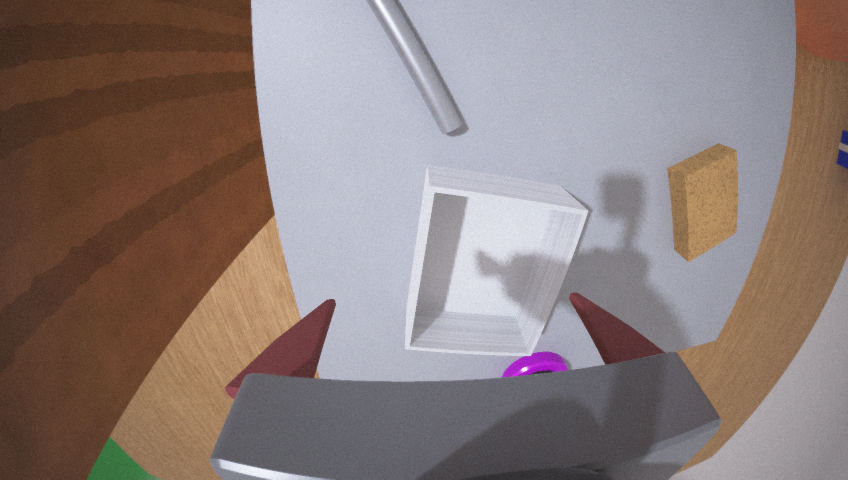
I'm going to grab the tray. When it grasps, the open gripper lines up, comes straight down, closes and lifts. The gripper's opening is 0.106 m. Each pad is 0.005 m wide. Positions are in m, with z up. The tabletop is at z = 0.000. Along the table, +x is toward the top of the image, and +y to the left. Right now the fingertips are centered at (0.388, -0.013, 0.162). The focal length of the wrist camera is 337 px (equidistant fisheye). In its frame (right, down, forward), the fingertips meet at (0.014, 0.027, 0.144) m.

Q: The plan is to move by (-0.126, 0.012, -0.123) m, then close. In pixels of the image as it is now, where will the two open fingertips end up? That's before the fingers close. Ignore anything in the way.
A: (368, 328) and (479, 326)

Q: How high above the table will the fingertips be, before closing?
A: 0.039 m

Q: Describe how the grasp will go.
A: It's held firmly, and lifts cleanly.
